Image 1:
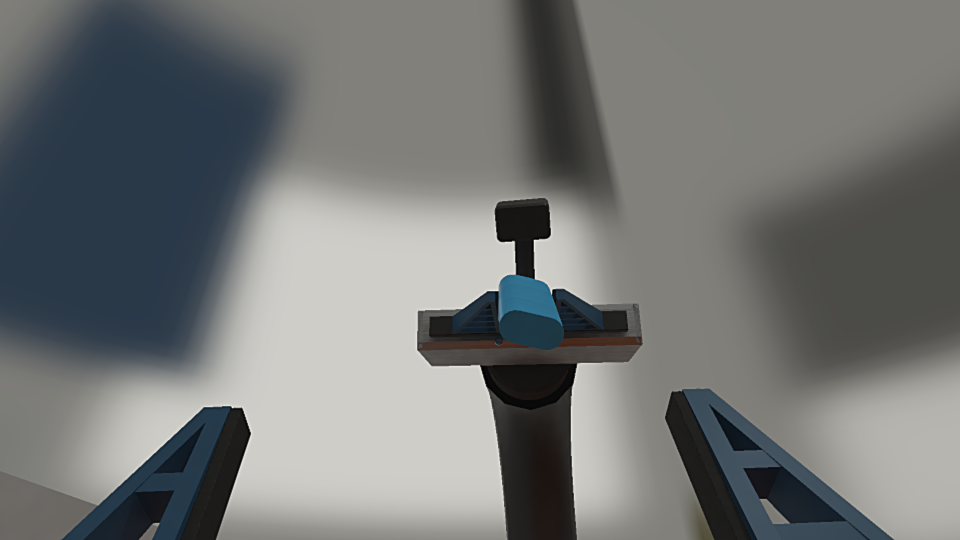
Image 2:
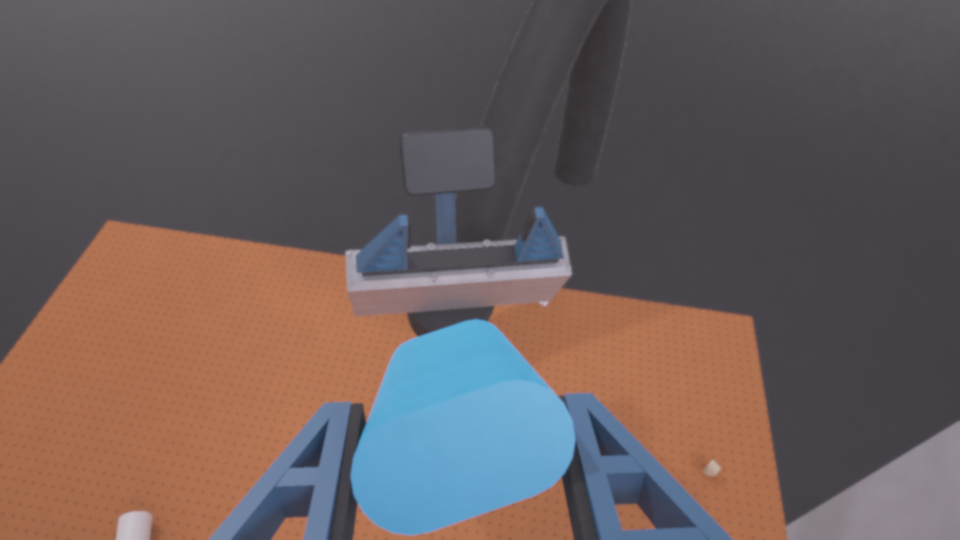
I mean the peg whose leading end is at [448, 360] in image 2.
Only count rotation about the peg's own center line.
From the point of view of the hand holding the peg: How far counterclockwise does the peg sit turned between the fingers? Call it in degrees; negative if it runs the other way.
+16

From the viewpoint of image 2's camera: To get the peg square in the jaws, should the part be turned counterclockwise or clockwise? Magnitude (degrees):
Clockwise, 16 degrees

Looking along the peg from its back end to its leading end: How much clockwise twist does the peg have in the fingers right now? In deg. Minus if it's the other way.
-16

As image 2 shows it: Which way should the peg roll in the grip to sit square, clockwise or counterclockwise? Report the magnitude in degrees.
Clockwise, 16 degrees
